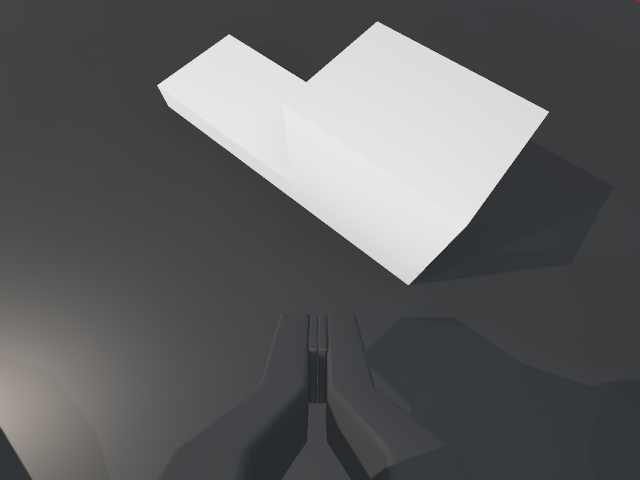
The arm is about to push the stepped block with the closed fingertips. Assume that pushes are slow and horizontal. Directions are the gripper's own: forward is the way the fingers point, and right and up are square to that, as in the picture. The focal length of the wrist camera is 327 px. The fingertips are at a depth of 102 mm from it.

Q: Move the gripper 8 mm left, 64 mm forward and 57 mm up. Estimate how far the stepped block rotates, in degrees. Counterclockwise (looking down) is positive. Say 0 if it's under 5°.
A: -20

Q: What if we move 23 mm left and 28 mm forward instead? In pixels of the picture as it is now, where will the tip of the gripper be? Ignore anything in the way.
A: (259, 288)

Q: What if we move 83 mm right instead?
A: (584, 343)

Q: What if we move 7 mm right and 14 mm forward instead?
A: (337, 311)

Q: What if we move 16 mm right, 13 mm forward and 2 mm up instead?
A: (366, 309)
